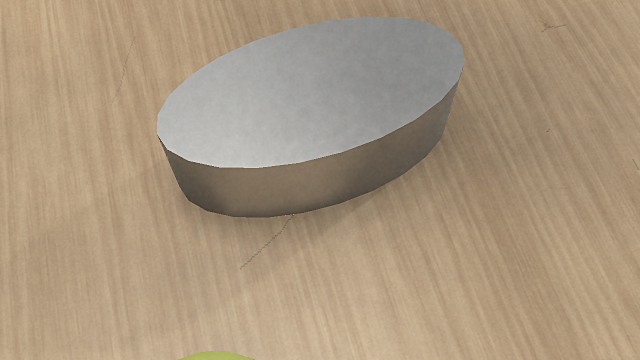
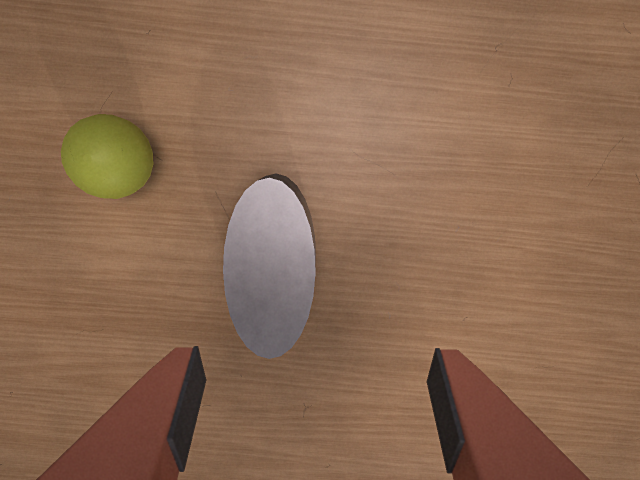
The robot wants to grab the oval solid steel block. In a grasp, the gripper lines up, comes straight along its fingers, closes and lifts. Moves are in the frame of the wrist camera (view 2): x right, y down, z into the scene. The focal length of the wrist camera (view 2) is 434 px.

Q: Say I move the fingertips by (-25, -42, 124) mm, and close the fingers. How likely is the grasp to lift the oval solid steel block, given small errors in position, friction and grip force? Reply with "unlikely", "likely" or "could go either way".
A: likely
